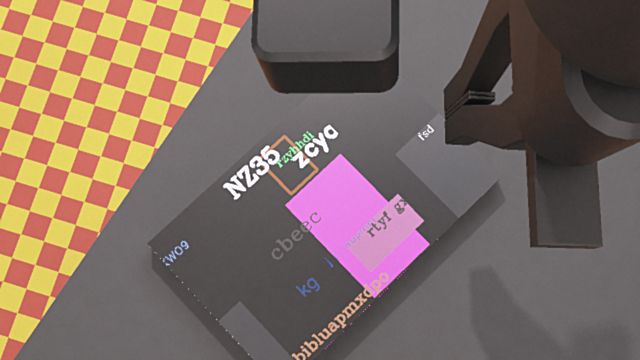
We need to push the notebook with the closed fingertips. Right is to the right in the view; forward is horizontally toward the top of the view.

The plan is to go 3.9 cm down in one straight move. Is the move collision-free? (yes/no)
yes
